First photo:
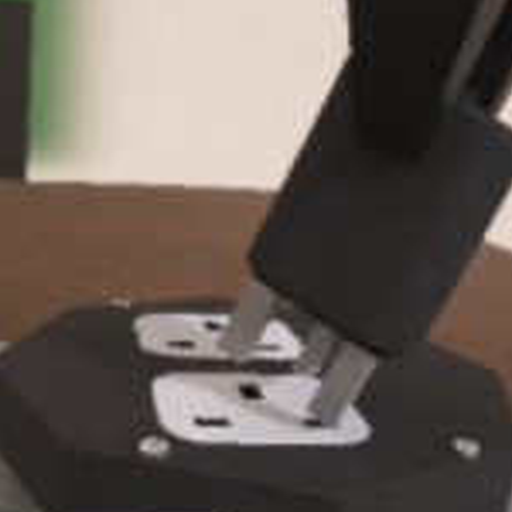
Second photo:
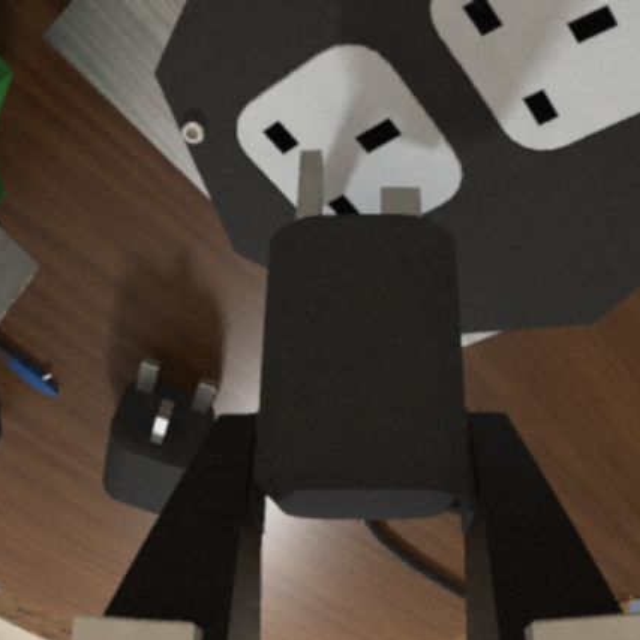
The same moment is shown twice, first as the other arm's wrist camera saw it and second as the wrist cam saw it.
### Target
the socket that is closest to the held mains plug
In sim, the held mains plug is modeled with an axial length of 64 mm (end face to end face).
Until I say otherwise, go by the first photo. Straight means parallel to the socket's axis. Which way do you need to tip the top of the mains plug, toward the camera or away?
away

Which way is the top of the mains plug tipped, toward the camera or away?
toward

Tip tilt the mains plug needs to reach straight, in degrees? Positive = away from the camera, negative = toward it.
-2°

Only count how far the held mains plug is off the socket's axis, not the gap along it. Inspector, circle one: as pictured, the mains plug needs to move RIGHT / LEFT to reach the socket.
Left

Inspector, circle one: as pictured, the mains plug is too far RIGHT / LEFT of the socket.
Right

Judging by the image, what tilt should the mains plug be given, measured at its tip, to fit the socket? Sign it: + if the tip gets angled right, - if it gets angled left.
22°

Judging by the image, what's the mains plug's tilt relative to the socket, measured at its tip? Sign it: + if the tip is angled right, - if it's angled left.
-22°

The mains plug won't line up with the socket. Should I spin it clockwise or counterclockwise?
Spin it 37° counterclockwise.

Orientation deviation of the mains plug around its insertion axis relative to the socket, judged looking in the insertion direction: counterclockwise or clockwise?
clockwise
